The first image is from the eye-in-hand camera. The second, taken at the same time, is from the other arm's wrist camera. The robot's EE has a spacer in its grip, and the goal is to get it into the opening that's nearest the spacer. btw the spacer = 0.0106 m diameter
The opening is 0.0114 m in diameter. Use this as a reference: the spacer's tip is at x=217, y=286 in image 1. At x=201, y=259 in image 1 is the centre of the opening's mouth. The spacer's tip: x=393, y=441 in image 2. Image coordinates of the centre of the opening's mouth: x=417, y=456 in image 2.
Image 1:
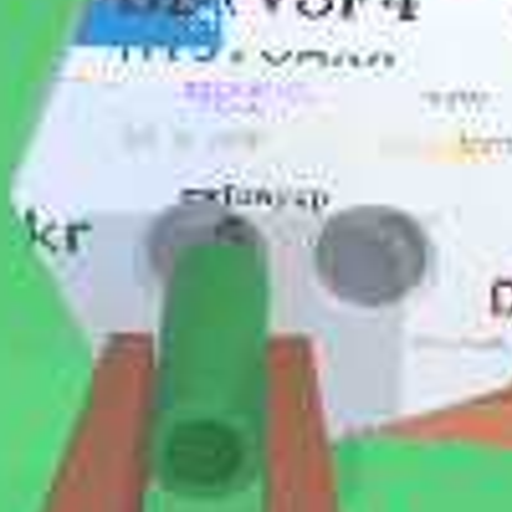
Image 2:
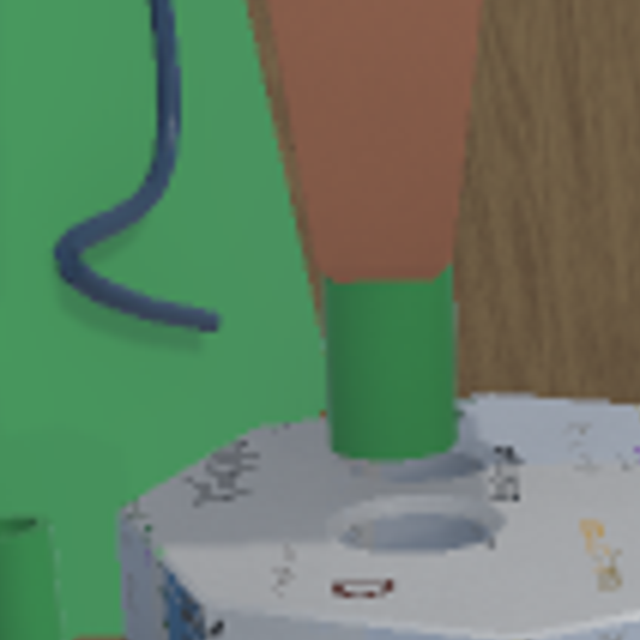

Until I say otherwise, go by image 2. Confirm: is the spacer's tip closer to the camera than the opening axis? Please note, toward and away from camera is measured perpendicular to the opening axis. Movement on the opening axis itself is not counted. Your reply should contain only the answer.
yes
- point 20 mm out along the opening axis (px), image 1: x=189, y=372
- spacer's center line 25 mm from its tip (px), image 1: x=205, y=435
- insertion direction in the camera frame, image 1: [0.03, -0.39, 0.92]
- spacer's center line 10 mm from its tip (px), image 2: x=389, y=323
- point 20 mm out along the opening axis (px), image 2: x=410, y=220
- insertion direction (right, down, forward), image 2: [0.01, 0.98, 0.22]
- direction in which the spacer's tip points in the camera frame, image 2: [0.01, 0.98, 0.22]
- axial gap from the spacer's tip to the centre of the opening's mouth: 2 mm
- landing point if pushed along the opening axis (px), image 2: x=393, y=463
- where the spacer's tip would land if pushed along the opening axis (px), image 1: x=218, y=276
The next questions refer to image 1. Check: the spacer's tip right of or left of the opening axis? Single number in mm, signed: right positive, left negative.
2
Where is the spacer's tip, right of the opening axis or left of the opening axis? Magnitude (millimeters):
right, 2 mm
